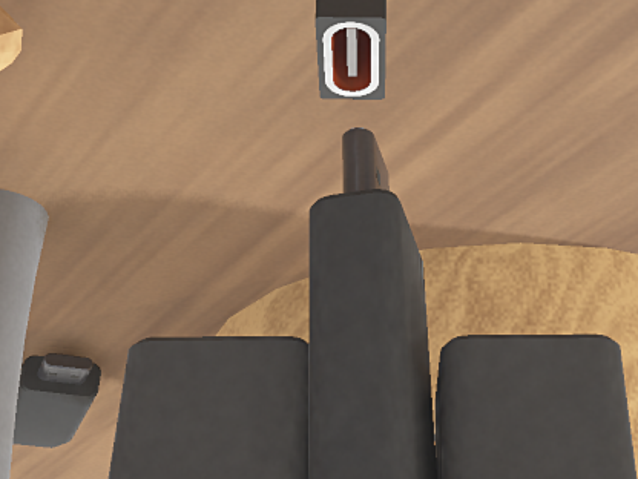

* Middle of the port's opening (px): (351, 60)
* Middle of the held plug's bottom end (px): (365, 153)
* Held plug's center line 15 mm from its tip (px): (371, 332)
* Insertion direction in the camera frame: [-0.04, -0.80, 0.60]
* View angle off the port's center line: 54 deg
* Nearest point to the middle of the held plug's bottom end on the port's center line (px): (348, 149)
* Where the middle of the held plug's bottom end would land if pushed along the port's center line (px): (367, 65)

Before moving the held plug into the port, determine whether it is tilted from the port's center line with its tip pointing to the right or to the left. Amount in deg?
Left, 3 deg

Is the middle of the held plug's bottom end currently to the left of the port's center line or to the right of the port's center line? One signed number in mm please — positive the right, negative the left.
+1.4

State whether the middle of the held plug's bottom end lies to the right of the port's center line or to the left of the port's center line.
Right

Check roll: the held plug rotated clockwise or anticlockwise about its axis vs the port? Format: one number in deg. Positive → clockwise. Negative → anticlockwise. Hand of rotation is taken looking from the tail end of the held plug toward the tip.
-12

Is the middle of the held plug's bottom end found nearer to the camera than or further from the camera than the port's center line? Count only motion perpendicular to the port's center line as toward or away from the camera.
Further

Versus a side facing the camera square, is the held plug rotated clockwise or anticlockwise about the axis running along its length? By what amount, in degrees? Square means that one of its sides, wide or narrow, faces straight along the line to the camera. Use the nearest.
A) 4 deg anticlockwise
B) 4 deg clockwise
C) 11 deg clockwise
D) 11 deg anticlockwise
D

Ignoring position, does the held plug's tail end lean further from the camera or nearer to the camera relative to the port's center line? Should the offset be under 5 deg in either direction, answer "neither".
neither
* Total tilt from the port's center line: 3 deg
